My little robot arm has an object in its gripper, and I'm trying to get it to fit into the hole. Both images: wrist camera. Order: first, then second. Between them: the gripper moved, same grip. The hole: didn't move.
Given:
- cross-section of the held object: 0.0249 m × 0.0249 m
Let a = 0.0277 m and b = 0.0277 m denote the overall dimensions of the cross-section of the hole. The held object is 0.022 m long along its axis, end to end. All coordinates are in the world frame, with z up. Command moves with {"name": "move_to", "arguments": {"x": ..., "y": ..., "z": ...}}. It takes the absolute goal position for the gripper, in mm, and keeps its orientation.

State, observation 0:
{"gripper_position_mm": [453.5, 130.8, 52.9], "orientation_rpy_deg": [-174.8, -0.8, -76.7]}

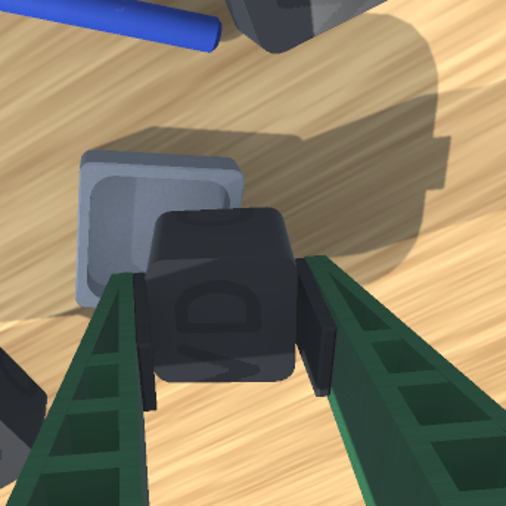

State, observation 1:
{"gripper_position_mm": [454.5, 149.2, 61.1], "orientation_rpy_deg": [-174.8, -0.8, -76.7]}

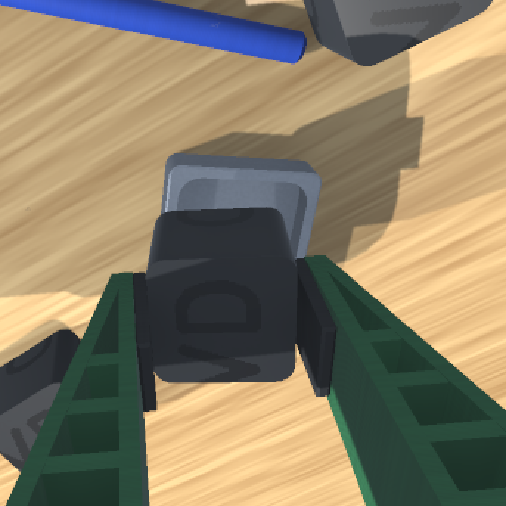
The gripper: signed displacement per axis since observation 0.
[1.0, 18.4, 8.2]
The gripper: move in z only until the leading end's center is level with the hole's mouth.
{"name": "move_to", "arguments": {"x": 454.5, "y": 149.2, "z": 48.2}}
